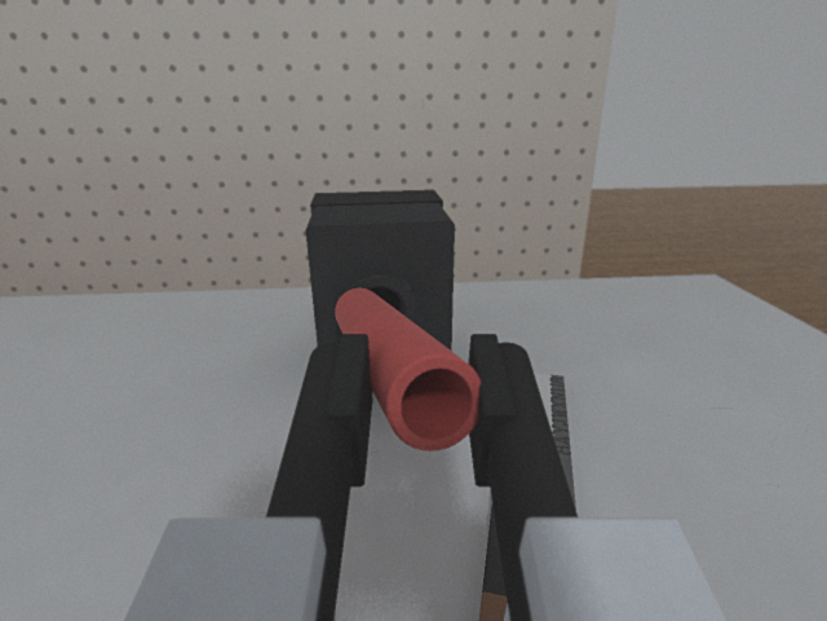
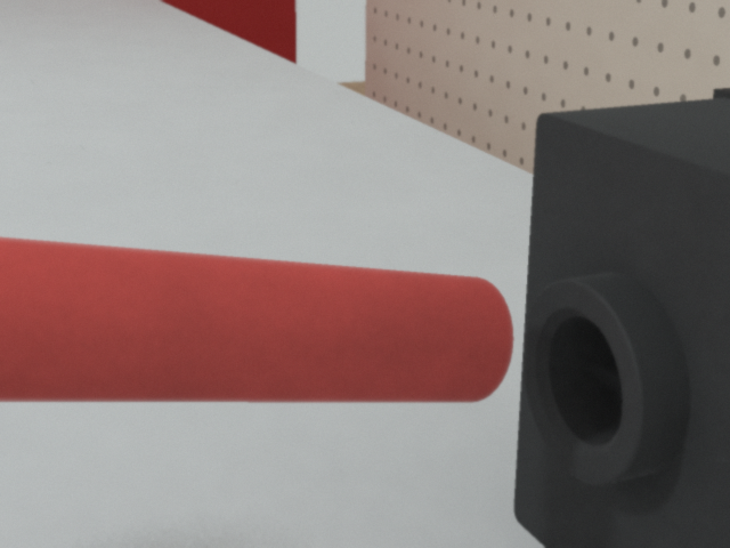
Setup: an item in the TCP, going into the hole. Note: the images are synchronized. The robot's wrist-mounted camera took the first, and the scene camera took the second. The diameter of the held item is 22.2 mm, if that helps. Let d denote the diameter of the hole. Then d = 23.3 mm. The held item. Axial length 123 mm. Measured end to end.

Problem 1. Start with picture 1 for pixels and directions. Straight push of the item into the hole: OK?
Not yet. Swing the item's rear end 8° to the left and 14° further from the camera, pivoting on its tip. Move the item 9.6 mm to the right and 7.3 mm further from the camera. Then guide it straight in.
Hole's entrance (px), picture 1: [379, 310]
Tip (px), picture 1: [359, 311]
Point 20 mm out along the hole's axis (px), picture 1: [381, 328]
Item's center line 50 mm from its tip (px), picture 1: [378, 334]
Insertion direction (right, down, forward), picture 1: [-0.11, -0.41, 0.91]
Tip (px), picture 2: [470, 339]
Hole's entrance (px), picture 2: [576, 382]
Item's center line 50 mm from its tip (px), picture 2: [221, 328]
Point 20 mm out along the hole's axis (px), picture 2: [478, 401]
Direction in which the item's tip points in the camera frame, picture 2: [0.81, 0.06, 0.58]
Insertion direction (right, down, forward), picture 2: [0.91, -0.13, 0.39]
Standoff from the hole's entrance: 16.4 mm
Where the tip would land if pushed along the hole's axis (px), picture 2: [549, 326]
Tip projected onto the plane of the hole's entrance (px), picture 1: [359, 298]
